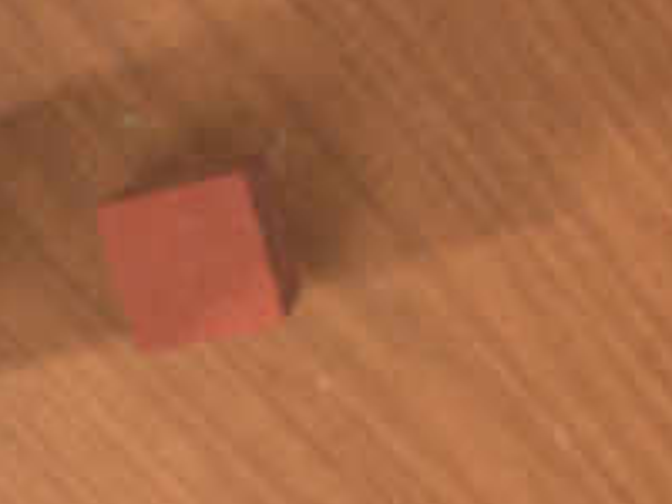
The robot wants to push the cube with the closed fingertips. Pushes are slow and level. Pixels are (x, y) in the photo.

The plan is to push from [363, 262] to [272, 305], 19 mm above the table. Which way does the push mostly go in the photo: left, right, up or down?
left

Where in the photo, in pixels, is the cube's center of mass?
[203, 251]

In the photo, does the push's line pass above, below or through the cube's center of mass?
Below it

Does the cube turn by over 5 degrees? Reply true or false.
true
